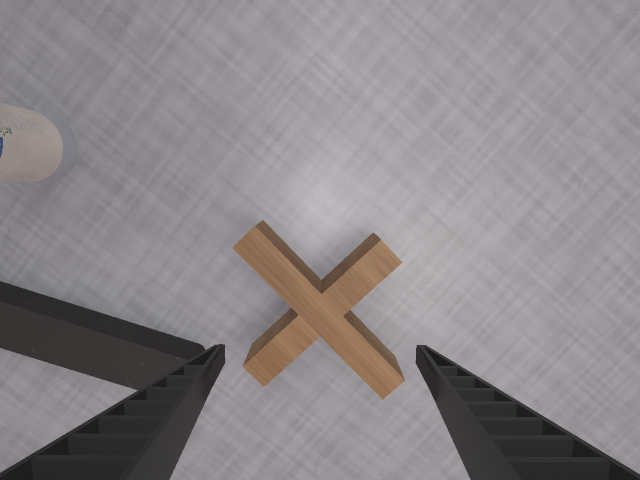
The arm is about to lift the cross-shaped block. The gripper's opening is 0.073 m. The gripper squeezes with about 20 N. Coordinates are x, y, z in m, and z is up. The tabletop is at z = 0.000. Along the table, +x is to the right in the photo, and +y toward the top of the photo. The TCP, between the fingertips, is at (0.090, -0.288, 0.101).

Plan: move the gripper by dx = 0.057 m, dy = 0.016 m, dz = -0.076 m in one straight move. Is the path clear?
No.

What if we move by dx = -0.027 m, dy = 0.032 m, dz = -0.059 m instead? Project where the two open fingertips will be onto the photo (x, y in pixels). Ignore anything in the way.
(197, 245) and (338, 245)

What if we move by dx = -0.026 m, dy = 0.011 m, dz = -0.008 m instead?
(163, 317) and (347, 318)
